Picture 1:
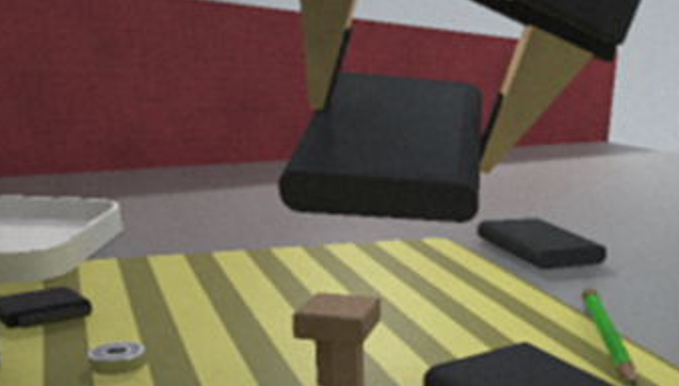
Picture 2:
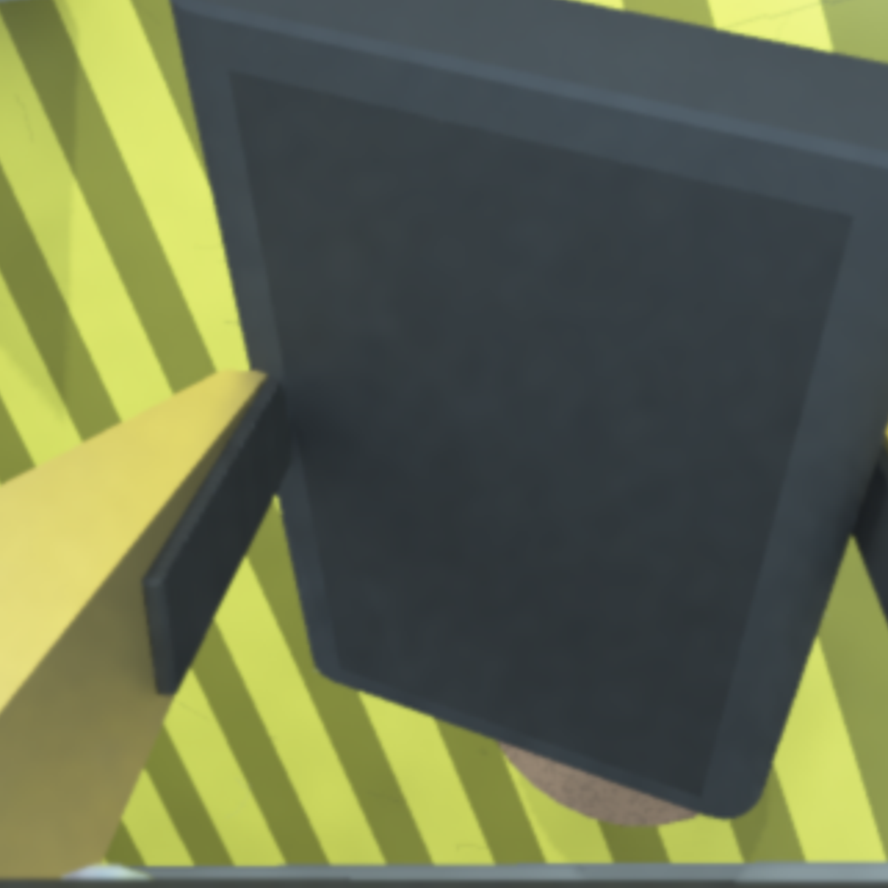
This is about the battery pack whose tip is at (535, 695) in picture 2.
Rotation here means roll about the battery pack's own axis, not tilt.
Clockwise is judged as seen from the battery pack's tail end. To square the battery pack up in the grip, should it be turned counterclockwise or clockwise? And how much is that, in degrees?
18° counterclockwise

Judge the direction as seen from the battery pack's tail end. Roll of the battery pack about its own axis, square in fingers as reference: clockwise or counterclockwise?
clockwise

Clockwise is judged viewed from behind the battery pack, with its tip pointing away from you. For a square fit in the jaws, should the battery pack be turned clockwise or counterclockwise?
counterclockwise

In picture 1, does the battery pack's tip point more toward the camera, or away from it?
toward
